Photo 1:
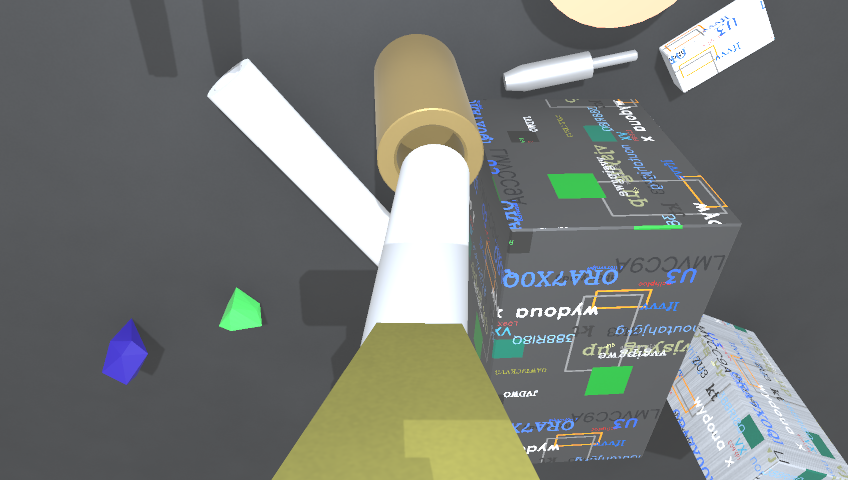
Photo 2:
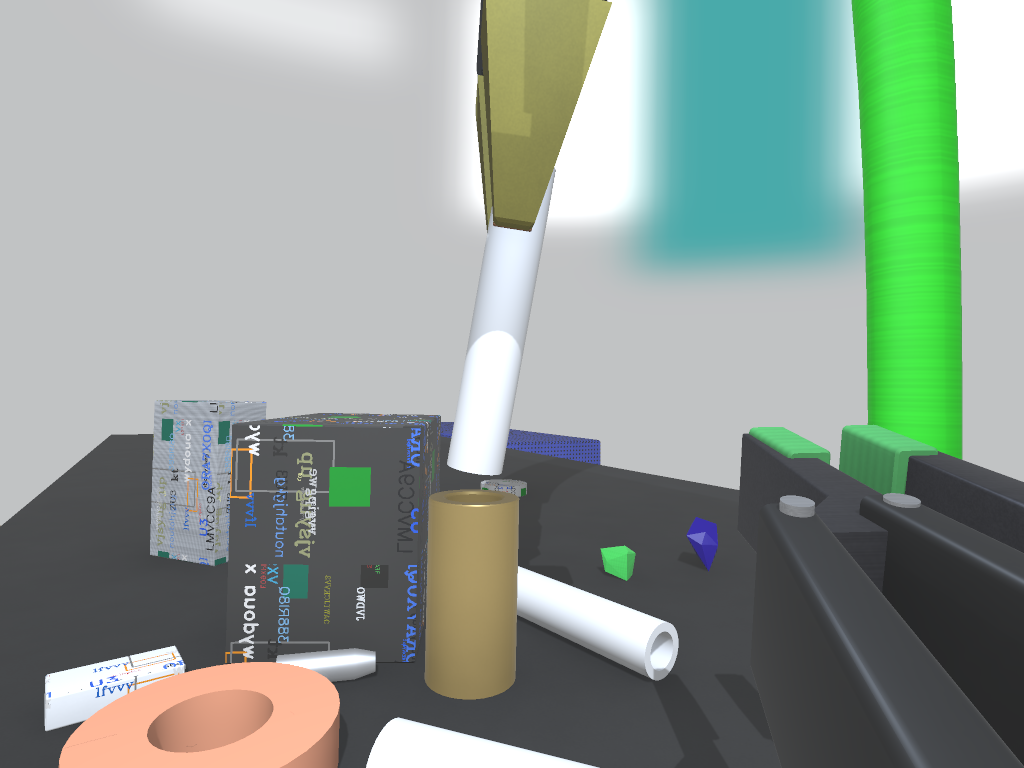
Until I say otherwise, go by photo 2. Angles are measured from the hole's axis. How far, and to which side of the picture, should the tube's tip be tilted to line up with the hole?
9° to the right

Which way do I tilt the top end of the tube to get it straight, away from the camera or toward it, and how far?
Away from the camera, 4 degrees

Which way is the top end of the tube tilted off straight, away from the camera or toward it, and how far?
Toward the camera, 4 degrees
